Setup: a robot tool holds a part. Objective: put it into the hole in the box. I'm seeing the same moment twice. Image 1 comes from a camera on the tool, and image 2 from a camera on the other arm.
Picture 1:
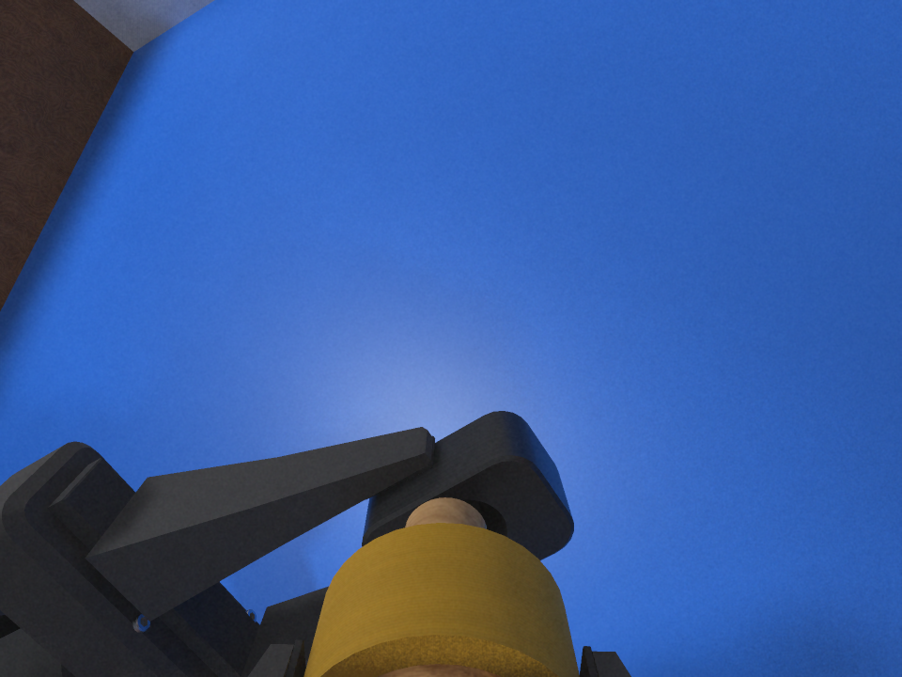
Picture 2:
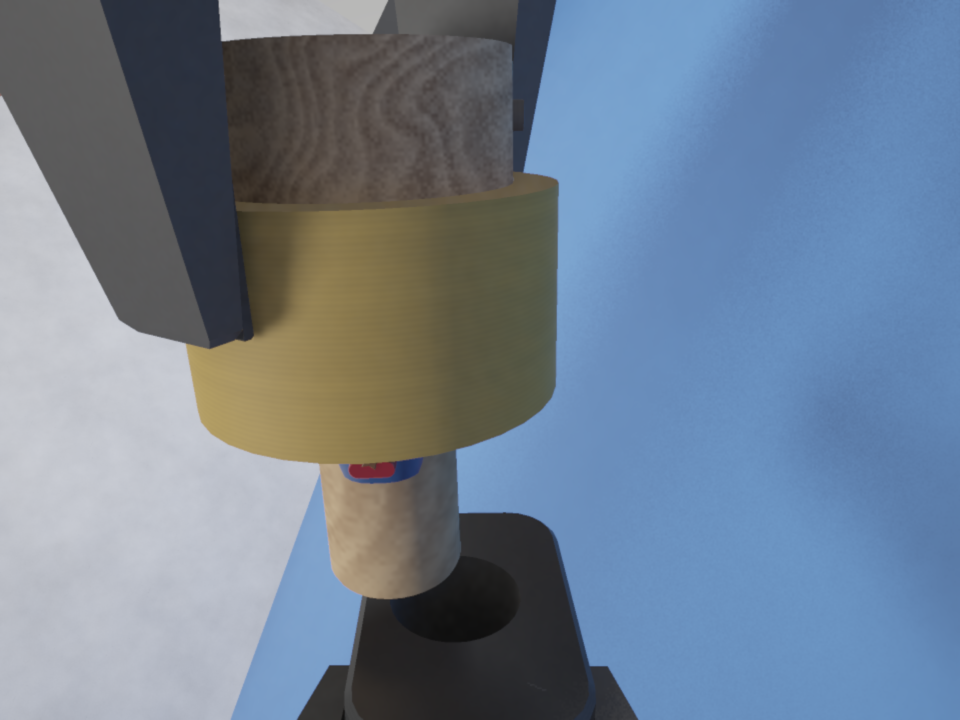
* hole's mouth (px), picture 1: [467, 533]
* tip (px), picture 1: [445, 530]
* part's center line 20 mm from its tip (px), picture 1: [444, 592]
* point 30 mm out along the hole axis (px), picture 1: [473, 630]
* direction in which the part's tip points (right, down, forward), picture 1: [0.01, -0.35, 0.94]
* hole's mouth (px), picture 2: [455, 595]
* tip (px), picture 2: [396, 557]
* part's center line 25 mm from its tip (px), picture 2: [384, 403]
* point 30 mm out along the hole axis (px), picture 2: [455, 417]
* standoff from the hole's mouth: 7.5 mm
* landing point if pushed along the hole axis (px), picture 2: [398, 599]
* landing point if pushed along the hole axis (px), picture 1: [445, 510]

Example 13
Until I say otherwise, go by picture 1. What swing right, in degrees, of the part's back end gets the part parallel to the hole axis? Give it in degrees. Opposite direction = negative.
1

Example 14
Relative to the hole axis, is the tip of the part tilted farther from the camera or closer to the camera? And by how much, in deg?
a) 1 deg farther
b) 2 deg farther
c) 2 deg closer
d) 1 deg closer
b

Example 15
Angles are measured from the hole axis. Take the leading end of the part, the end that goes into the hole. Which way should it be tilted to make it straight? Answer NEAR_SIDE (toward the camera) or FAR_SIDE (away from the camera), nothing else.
NEAR_SIDE

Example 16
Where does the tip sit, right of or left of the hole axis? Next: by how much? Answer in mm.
5.1 mm left

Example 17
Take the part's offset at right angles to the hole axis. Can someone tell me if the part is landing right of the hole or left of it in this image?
It's landing left of it.

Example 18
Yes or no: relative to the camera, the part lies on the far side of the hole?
No

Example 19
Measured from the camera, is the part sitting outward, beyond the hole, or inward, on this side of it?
Inward

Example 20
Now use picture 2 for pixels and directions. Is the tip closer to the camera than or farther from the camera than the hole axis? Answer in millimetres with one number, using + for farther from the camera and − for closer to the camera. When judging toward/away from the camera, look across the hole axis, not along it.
-0.4
